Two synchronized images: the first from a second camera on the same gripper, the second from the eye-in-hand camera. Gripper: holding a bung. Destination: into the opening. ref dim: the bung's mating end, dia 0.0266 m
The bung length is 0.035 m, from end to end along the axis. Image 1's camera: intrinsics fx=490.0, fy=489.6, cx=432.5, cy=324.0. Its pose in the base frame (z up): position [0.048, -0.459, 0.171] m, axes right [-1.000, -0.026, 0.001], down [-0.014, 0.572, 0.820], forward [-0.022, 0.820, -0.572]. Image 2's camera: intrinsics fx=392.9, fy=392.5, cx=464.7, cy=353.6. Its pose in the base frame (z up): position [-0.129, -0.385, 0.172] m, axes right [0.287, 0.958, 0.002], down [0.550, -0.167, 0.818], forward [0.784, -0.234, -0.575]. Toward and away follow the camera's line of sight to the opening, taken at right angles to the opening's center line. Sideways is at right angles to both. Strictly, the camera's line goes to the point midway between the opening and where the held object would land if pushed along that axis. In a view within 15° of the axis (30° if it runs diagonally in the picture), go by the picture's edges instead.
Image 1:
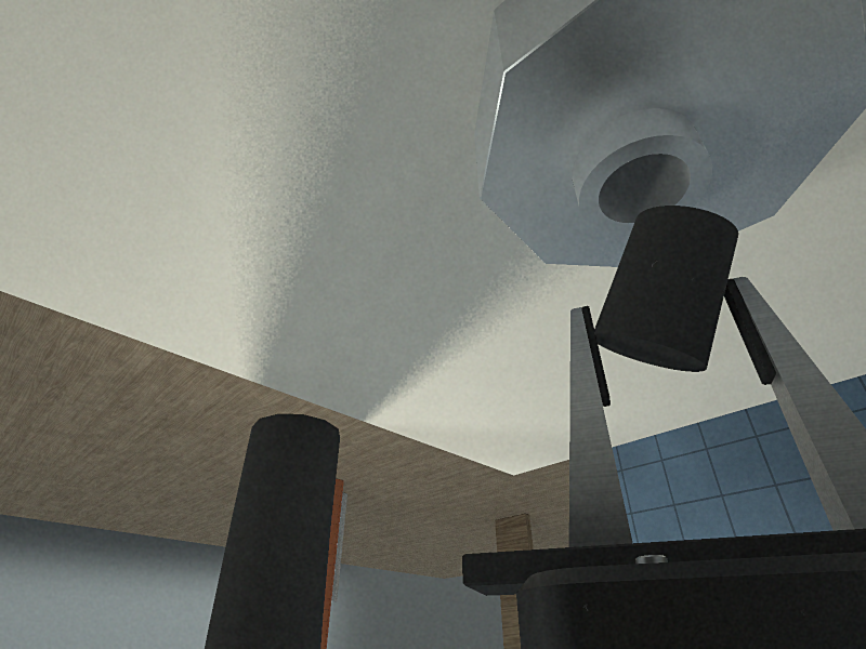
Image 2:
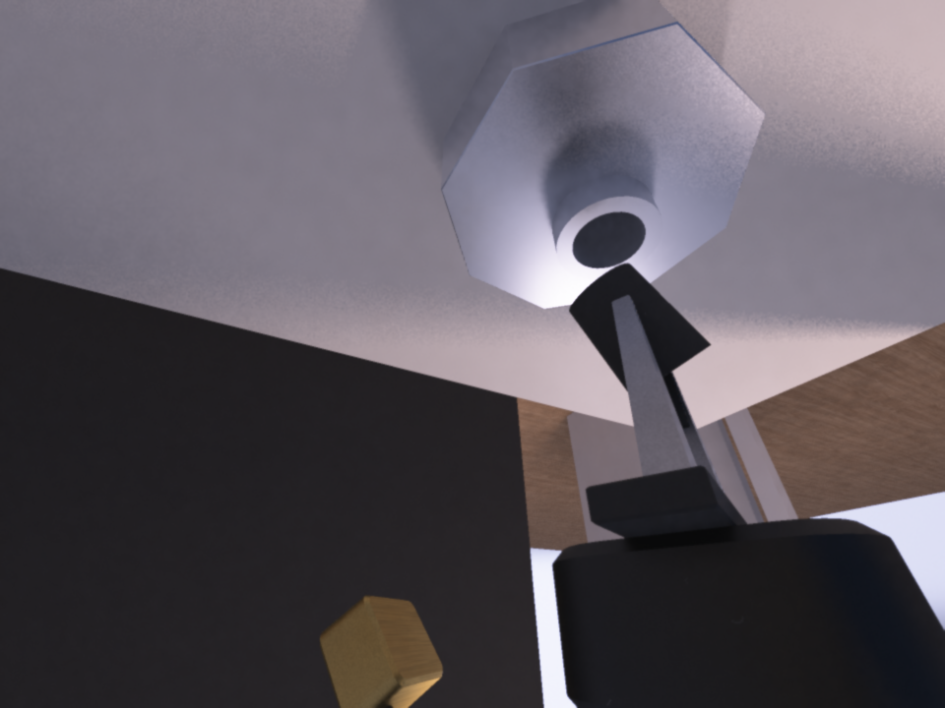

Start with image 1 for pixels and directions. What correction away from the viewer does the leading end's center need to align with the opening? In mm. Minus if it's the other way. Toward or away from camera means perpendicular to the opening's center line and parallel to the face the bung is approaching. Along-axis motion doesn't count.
5.1
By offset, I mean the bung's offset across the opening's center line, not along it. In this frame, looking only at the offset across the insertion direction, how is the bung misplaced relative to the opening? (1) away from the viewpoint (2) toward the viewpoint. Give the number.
2
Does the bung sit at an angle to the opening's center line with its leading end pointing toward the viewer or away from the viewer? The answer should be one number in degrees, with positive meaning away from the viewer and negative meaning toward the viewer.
-11
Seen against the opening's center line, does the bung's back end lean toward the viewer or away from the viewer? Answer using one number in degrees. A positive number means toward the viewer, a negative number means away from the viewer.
-11
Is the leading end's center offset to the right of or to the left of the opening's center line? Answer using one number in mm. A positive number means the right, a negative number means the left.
6.3
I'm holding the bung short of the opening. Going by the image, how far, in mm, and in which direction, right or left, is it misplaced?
6.3 mm, right
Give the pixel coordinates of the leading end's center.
(684, 228)
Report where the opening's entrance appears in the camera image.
(643, 190)
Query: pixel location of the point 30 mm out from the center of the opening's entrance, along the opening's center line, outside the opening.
(670, 263)
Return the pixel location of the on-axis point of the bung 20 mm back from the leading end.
(663, 297)
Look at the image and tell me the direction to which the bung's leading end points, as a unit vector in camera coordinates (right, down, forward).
[0.34, -0.93, 0.12]
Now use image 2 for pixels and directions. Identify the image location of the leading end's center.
(599, 289)
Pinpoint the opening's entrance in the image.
(608, 242)
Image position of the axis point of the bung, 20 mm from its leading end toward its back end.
(637, 334)
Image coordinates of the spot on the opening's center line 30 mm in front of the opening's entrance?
(626, 300)
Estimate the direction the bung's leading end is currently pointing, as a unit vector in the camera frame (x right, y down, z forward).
[-0.52, -0.79, 0.32]
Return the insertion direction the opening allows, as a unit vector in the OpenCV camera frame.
[0.00, -0.82, 0.58]
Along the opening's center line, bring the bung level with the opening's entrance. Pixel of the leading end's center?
(586, 242)
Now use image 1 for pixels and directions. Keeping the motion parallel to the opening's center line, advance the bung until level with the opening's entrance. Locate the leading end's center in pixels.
(660, 170)
